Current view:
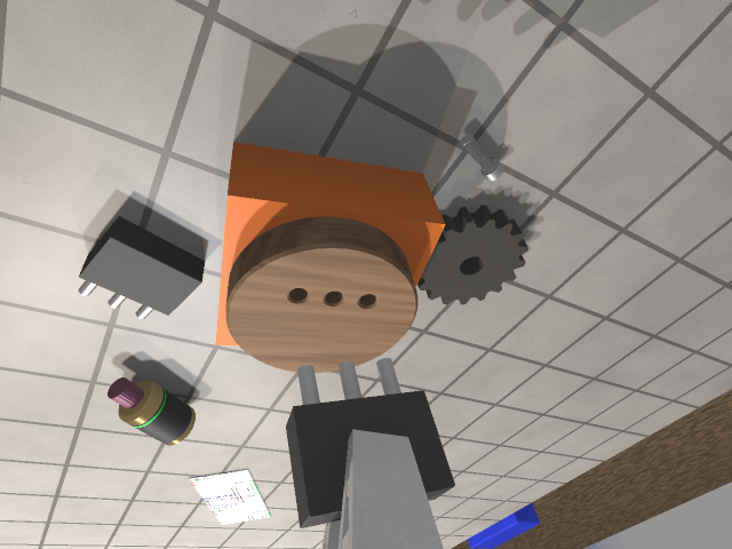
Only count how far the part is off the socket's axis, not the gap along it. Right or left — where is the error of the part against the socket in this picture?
Right
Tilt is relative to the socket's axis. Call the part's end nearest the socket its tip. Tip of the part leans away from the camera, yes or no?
No
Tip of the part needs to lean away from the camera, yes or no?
Yes
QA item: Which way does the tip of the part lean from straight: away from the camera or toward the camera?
The tip leans 10° toward the camera.
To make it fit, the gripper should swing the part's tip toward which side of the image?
Right
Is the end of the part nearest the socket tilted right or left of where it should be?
left
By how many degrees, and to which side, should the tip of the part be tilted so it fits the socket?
5° to the right
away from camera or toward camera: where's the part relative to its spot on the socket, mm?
toward camera, 1.3 mm
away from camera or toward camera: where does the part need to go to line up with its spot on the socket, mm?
away from camera, 1.3 mm
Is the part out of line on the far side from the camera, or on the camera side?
On the camera side, 1.3 mm.
